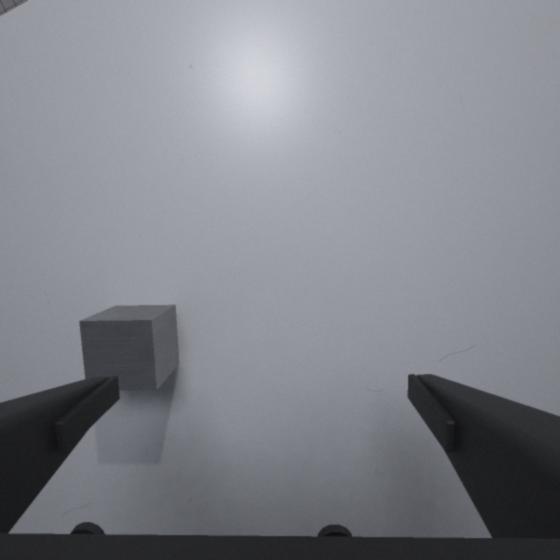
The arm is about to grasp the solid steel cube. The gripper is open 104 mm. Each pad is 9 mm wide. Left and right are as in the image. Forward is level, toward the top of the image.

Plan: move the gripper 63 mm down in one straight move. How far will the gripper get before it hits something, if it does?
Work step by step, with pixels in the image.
Path of the gripper's tip: [261, 386] to [271, 335]
Height above the table: 84 mm to 21 mm
After 48 mm, a finger hits the solid steel cube at [153, 339].
Answer: About 48 mm

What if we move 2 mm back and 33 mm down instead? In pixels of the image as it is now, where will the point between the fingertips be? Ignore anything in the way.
[267, 359]

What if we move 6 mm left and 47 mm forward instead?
[244, 255]
